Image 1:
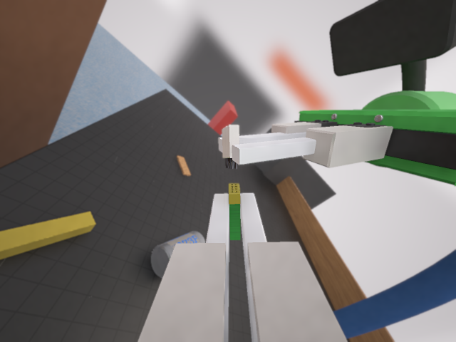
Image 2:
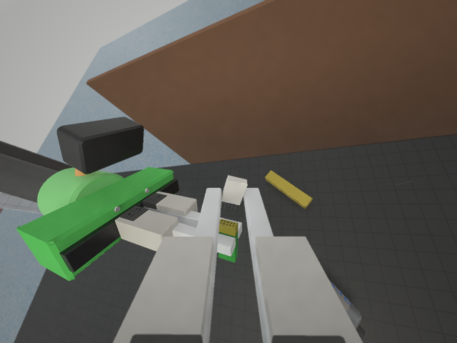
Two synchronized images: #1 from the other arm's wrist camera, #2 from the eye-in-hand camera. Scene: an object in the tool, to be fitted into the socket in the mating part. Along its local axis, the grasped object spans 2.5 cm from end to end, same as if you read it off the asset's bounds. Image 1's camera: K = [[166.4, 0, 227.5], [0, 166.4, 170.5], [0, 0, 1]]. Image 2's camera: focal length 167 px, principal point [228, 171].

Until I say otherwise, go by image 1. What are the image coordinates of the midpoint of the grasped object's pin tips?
[231, 168]
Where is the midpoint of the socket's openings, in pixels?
[234, 188]
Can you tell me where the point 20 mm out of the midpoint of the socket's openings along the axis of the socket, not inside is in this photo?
[233, 158]
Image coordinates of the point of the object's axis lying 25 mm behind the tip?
[230, 127]
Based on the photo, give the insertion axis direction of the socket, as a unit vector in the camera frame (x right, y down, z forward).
[0.03, 0.93, 0.35]
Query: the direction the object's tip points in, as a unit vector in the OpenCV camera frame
[0.03, 1.00, 0.08]
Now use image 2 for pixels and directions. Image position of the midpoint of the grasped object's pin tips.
[228, 207]
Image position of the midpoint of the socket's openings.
[227, 223]
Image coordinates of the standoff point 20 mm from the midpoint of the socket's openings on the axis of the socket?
[227, 201]
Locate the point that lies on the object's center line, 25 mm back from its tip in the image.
[237, 180]
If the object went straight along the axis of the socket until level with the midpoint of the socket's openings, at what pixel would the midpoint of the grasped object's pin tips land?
[228, 221]
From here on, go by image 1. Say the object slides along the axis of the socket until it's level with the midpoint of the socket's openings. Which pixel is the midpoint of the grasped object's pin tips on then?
[231, 188]
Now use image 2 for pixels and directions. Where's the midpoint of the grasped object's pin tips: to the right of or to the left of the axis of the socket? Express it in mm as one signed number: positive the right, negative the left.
0.6
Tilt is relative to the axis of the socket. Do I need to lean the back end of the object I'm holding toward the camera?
No.
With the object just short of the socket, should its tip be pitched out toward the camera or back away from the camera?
Out toward the camera
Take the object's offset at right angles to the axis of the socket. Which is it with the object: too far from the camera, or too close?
Too far from the camera, 1.6 mm.
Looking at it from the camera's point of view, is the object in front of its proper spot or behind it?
behind
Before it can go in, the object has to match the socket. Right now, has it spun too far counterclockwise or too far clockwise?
counterclockwise
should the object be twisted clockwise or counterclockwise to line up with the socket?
clockwise
